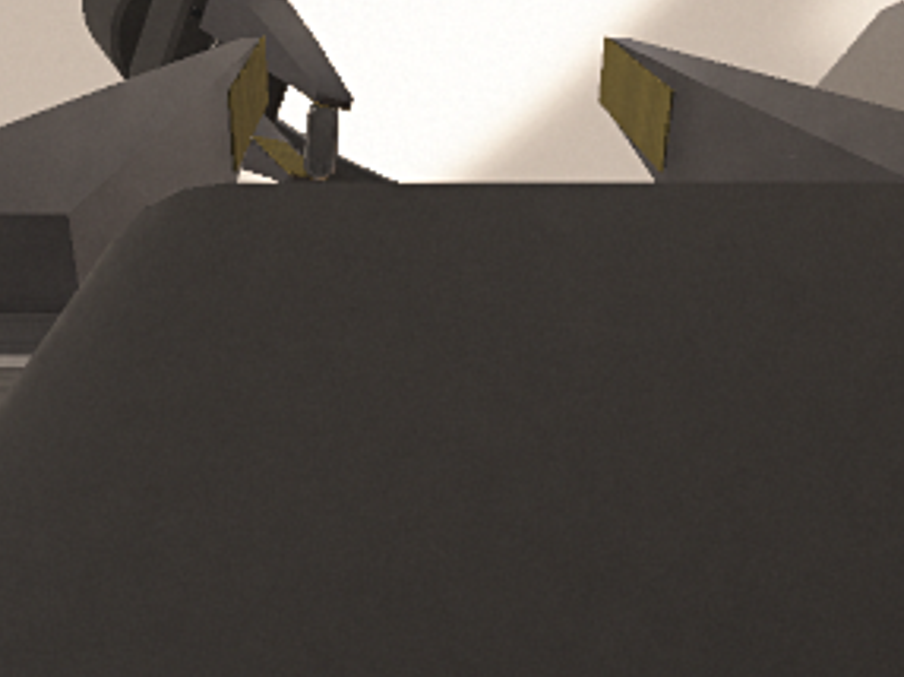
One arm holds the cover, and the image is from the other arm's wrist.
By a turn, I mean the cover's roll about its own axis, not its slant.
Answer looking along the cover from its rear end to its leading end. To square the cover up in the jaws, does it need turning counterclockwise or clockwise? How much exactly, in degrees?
counterclockwise, 15 degrees
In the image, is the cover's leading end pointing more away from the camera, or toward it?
toward
